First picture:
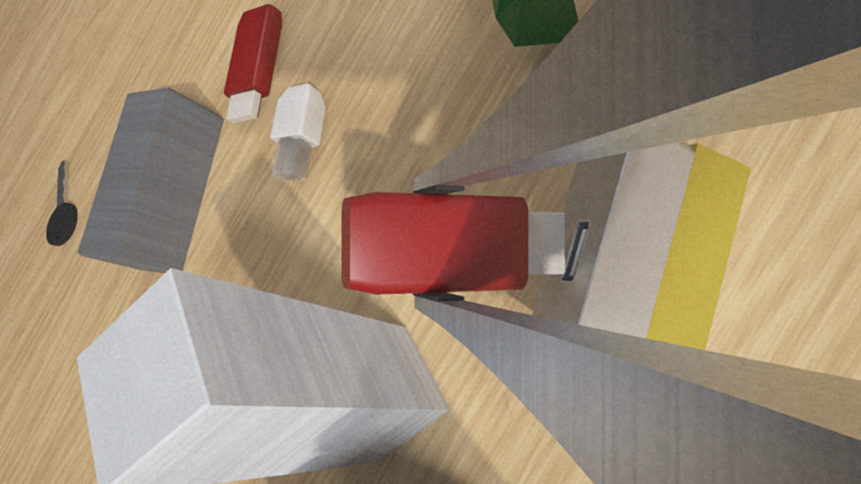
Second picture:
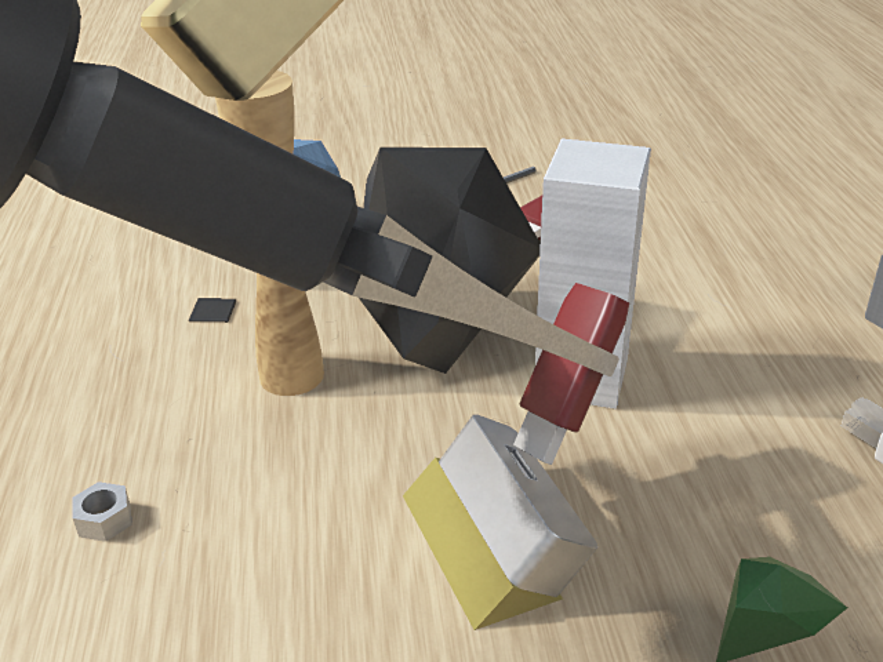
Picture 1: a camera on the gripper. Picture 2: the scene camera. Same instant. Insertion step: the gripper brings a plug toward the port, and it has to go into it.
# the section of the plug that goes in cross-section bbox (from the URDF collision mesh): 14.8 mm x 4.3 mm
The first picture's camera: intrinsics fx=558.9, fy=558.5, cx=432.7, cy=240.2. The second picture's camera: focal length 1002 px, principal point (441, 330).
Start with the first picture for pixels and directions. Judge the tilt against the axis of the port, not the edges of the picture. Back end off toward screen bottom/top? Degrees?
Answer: Toward screen bottom, 18°
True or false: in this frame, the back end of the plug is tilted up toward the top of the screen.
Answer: False
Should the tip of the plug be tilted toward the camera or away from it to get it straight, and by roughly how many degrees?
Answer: Toward the camera, 5°
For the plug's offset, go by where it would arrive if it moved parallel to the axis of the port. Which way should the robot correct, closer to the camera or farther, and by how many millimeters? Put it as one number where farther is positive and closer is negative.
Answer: -1.3 mm
